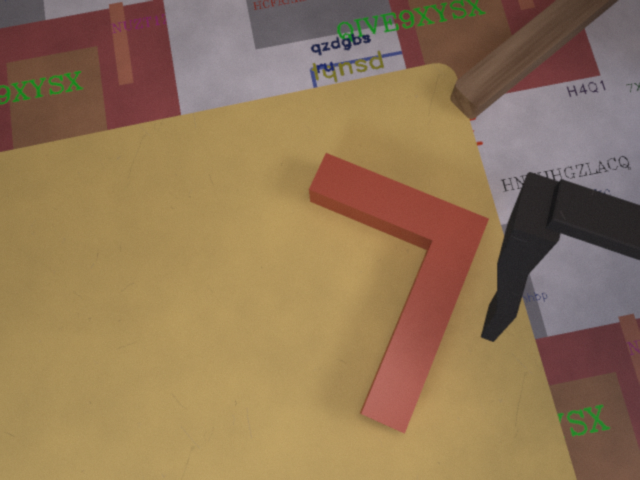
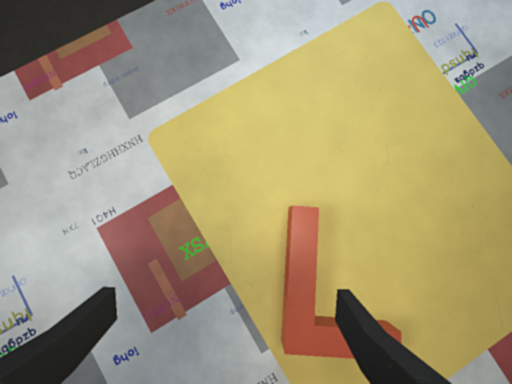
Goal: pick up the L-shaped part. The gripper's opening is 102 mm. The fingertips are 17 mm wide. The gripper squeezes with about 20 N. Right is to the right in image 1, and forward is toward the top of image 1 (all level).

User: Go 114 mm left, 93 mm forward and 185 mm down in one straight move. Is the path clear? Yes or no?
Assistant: No
